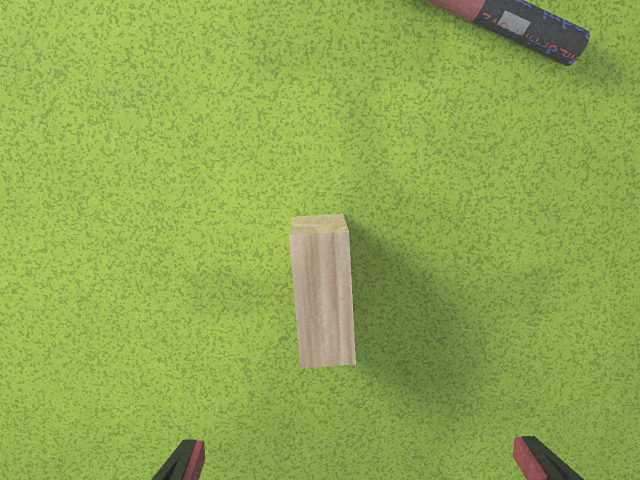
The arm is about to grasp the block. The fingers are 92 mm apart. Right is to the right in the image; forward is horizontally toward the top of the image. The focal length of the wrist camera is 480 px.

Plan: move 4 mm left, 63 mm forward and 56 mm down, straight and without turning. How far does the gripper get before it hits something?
All the way

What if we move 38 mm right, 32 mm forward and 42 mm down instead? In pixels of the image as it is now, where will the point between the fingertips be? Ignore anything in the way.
(453, 295)

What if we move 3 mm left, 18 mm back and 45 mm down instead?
(341, 412)

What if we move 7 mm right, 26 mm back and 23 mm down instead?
(372, 467)

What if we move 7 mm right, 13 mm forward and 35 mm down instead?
(370, 351)

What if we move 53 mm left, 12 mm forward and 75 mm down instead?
(224, 312)
